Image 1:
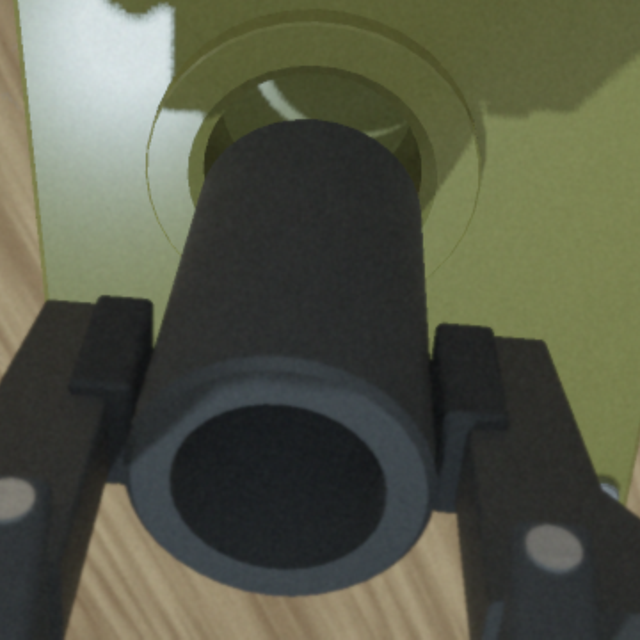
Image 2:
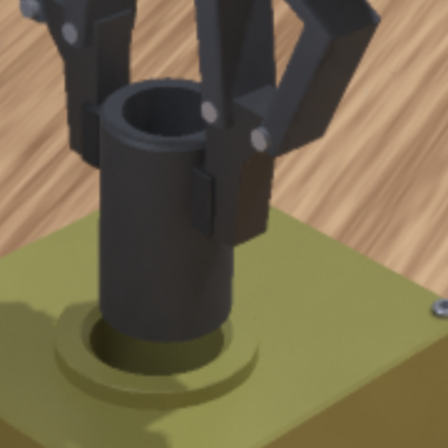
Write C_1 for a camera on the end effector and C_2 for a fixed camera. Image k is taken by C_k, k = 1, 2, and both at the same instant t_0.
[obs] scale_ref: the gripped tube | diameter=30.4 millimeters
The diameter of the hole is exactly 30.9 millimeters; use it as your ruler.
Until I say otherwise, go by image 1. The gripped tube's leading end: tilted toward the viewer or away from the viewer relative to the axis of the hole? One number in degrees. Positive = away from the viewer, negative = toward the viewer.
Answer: 0.8
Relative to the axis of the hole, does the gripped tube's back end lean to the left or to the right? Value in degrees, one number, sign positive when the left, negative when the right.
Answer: 1.4
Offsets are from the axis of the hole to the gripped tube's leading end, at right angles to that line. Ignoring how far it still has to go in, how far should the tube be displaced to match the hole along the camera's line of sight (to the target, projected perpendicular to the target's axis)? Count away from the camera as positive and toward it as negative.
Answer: -2.5 mm
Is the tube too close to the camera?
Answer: No.
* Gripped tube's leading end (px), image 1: [308, 220]
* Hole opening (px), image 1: [311, 180]
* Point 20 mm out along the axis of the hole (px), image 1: [306, 258]
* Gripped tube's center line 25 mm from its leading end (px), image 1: [296, 329]
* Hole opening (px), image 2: [157, 331]
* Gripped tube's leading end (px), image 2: [165, 302]
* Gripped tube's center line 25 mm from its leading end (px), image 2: [167, 211]
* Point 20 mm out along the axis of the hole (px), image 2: [158, 257]
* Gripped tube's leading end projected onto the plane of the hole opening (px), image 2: [165, 327]
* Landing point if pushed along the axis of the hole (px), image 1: [310, 195]
